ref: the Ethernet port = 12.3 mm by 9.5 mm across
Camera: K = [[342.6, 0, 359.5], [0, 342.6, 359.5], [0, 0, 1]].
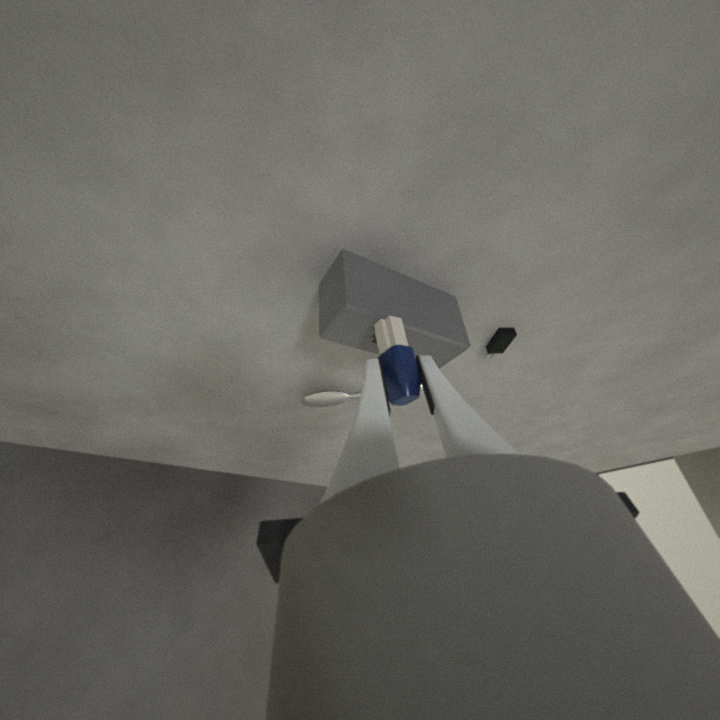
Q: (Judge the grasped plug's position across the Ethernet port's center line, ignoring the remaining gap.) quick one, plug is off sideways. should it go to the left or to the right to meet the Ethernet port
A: to the left

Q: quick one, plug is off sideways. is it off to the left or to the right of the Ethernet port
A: to the right

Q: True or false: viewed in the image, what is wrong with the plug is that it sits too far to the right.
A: True

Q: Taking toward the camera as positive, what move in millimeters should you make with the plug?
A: -13.6 mm

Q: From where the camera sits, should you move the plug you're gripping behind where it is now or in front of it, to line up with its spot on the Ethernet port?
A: Behind

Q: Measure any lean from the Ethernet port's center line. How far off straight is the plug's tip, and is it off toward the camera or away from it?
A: 7°, toward the camera

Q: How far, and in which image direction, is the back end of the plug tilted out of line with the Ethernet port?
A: 4° to the right

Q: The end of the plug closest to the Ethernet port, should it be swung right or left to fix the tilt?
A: It should be swung right.
